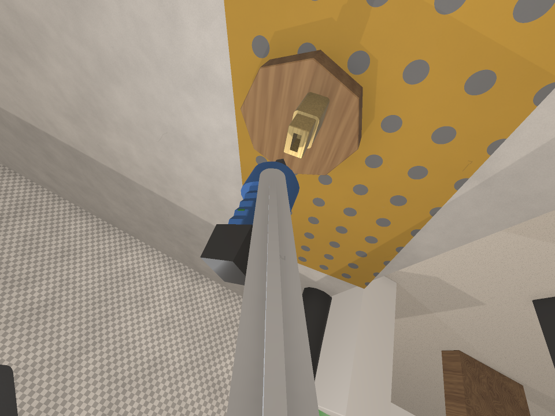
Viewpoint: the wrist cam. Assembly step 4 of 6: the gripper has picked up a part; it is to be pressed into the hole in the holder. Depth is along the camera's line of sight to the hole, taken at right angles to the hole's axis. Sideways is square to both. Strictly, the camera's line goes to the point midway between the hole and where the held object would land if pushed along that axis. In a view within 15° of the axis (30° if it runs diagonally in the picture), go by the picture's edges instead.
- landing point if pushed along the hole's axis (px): [290, 154]
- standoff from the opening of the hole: 13 mm
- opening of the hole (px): [295, 142]

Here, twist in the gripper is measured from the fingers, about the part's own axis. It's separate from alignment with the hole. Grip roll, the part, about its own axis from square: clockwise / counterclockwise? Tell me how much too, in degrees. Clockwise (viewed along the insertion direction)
counterclockwise, 28°
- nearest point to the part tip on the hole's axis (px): [288, 155]
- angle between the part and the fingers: 20°

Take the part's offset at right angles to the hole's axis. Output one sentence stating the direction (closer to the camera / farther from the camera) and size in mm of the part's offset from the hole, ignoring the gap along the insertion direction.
The part is 10 mm farther from the camera.
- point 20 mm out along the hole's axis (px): [284, 161]

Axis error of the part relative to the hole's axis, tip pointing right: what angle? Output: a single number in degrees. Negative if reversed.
-2

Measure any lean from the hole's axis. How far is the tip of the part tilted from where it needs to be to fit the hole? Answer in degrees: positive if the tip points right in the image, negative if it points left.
-2°

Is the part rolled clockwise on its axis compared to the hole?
no

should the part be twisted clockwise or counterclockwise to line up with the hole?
clockwise
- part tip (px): [283, 166]
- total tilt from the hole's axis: 2°
